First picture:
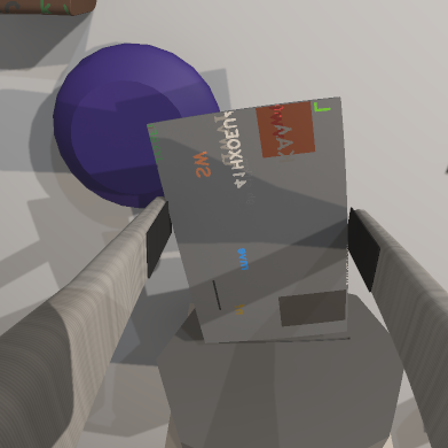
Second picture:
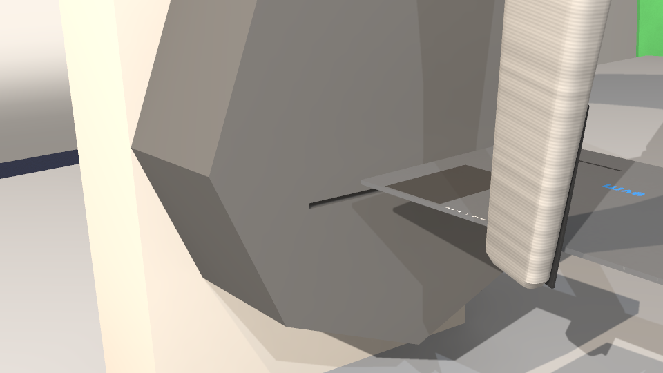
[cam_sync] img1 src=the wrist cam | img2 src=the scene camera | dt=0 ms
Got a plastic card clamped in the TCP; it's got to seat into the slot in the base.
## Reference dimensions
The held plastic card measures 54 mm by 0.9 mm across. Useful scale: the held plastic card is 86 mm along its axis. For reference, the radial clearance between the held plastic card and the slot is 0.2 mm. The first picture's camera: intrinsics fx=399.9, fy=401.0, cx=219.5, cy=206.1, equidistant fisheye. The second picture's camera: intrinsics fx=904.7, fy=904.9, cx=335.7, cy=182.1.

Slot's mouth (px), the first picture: (284, 341)
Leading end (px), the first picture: (275, 338)
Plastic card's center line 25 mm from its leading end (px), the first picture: (268, 287)
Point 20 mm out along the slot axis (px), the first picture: (286, 307)
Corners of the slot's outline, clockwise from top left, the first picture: (220, 340), (347, 337), (347, 339), (219, 342)
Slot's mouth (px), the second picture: (410, 182)
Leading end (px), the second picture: (451, 158)
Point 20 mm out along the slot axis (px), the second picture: (470, 199)
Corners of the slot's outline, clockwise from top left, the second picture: (312, 202), (495, 160), (495, 165), (313, 208)
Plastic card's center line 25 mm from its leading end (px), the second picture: (546, 184)
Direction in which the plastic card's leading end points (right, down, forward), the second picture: [-0.65, -0.22, 0.72]
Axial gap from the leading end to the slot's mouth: 0.98 cm
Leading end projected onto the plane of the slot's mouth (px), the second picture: (423, 151)
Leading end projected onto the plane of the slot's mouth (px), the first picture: (274, 353)

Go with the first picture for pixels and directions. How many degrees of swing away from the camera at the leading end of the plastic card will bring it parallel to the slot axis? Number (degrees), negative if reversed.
4

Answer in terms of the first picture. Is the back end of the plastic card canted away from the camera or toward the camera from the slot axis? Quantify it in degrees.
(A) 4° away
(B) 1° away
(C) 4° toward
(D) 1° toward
A

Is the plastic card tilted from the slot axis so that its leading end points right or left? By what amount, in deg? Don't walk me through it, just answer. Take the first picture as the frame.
Right, 7°

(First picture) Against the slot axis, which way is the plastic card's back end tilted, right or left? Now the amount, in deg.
Left, 7°

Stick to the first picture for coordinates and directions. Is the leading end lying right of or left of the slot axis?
Left

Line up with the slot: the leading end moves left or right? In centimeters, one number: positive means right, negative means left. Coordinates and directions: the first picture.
0.35

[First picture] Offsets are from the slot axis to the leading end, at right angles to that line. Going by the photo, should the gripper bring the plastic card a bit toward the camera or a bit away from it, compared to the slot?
A bit away from the camera, 6.8 mm.

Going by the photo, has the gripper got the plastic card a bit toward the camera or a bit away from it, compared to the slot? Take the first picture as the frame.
A bit toward the camera, 6.8 mm.

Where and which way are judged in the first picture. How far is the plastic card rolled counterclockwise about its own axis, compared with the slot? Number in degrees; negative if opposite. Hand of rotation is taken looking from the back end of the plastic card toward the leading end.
-1

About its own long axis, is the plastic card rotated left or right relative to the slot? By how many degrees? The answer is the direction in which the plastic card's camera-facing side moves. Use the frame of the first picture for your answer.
Left, 1°
